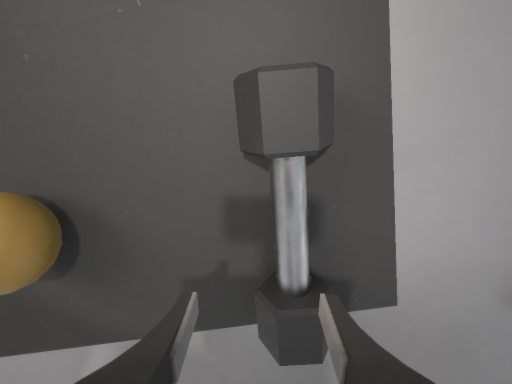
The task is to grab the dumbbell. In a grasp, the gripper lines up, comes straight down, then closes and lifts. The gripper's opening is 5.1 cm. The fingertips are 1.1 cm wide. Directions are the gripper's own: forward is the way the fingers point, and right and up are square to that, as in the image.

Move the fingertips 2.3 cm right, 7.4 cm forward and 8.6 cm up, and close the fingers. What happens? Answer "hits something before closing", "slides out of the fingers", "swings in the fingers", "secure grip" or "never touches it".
hits something before closing

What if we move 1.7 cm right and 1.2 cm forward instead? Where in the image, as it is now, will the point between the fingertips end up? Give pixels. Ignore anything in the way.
(294, 286)

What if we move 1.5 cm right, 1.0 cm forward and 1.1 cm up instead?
(293, 266)

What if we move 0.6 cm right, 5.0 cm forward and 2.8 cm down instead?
(267, 287)

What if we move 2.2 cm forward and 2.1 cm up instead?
(258, 234)

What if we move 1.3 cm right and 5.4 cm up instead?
(293, 178)

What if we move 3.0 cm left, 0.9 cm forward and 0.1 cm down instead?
(193, 291)

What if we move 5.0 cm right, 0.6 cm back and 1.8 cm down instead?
(379, 350)
